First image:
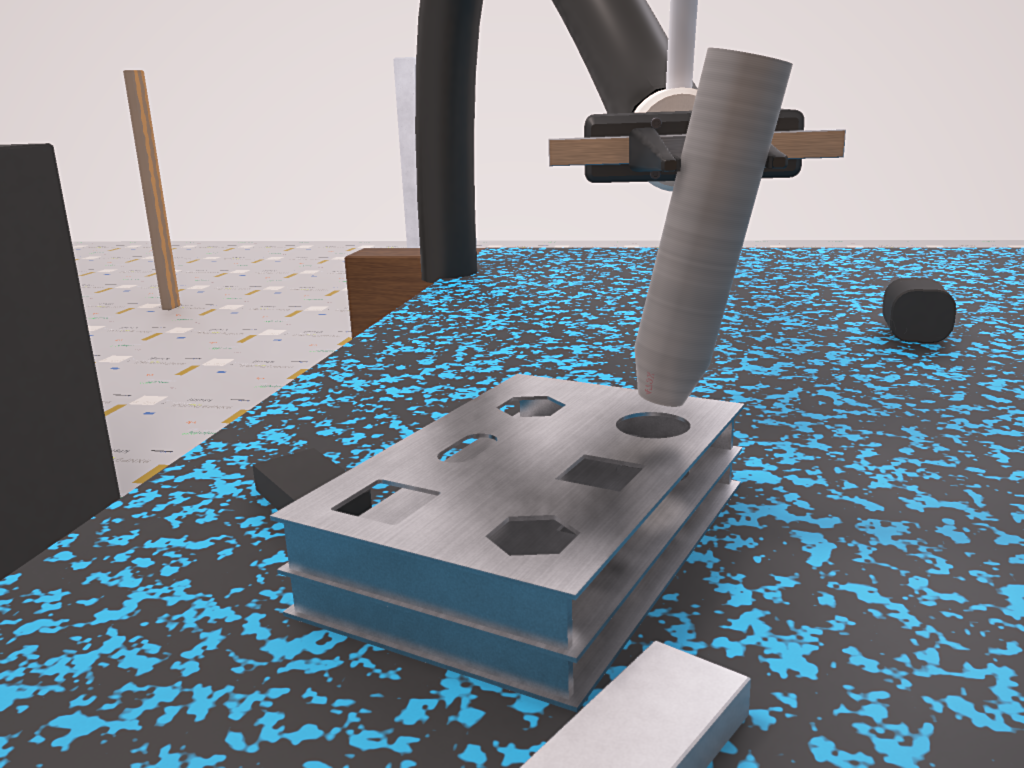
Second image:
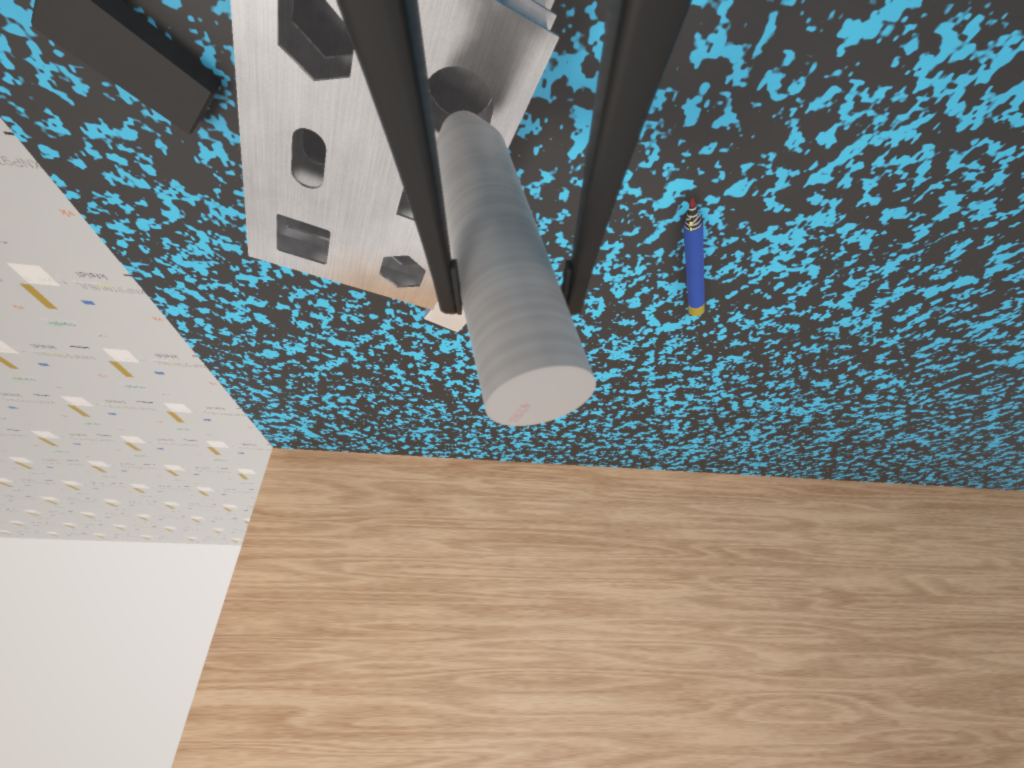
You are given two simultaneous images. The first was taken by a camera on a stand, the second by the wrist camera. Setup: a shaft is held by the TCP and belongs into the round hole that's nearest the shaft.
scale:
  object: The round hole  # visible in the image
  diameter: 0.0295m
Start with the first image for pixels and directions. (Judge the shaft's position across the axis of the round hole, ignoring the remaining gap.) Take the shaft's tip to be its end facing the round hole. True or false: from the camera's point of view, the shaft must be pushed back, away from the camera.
True

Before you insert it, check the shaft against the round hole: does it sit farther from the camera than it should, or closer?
Closer

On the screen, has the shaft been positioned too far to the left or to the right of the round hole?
It has been positioned too far to the right.

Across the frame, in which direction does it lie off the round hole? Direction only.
right

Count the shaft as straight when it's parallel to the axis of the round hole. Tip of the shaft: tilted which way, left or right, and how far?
13° to the left

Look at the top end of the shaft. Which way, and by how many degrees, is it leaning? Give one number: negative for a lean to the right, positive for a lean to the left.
-13°

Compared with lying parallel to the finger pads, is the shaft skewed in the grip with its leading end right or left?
Left
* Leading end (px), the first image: (660, 397)
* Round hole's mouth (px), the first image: (653, 424)
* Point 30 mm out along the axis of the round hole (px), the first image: (654, 352)
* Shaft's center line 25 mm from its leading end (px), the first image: (676, 337)
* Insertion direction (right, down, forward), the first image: [0.04, 0.95, 0.31]
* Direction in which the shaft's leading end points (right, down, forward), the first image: [-0.19, 0.93, 0.32]
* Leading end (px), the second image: (462, 134)
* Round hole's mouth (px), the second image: (457, 106)
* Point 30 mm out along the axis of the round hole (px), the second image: (452, 147)
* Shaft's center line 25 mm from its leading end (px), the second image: (473, 169)
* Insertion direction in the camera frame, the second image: [0.01, -0.85, 0.53]
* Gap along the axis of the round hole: 12.8 mm
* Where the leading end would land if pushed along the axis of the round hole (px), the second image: (464, 117)
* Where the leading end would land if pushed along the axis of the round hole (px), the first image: (660, 428)
